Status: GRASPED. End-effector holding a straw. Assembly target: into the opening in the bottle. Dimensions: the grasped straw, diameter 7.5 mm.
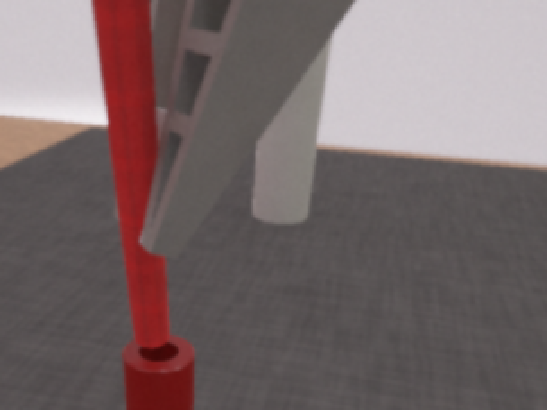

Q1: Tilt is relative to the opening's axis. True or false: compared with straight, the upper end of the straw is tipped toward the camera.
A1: True
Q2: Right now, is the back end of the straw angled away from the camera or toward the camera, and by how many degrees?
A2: Toward the camera, 16 degrees
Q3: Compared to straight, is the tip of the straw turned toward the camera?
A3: No
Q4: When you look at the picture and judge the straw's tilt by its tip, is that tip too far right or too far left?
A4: The tip is too far right.
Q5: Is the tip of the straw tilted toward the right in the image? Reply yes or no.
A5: yes
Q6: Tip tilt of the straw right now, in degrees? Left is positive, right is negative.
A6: -2°
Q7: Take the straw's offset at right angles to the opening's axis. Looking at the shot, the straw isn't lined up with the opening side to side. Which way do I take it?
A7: Right
